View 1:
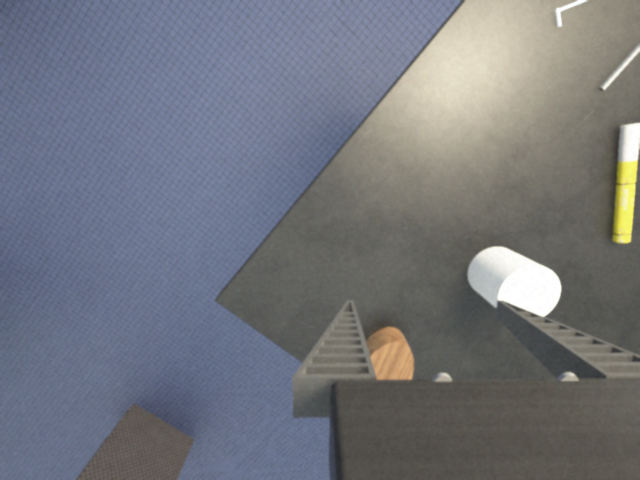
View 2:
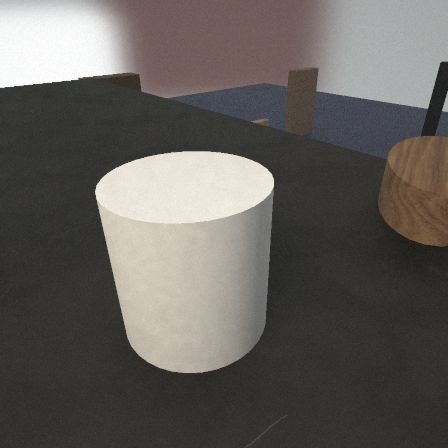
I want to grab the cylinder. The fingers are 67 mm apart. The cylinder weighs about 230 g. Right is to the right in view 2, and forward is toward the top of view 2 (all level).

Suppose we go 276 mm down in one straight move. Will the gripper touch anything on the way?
Yes.
